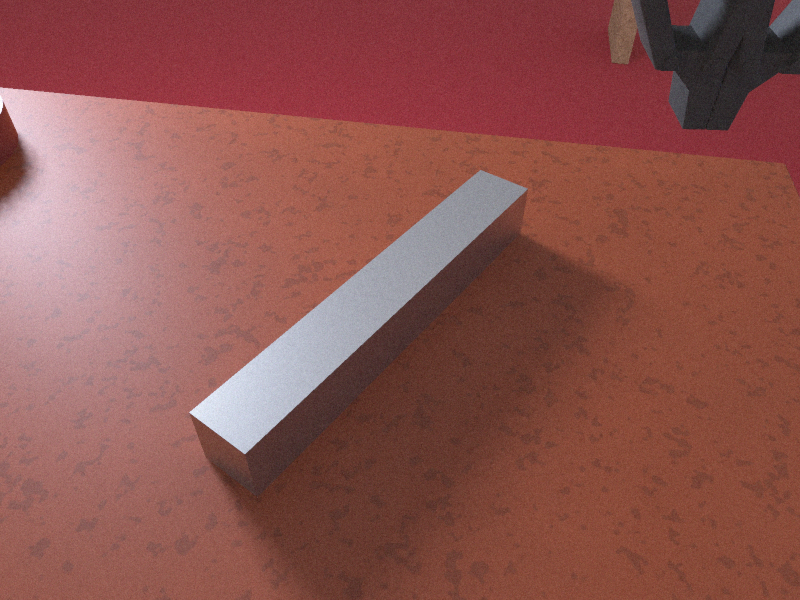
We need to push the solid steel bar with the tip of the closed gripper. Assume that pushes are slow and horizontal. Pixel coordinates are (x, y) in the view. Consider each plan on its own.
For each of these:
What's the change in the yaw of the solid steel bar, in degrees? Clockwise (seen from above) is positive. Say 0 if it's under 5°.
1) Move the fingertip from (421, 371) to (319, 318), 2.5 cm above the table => 22
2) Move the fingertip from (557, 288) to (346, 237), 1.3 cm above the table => -42
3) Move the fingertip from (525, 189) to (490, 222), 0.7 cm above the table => 0
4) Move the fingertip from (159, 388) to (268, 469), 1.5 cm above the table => -19
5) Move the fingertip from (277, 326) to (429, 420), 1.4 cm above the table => -40
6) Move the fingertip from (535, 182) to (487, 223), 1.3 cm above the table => 0
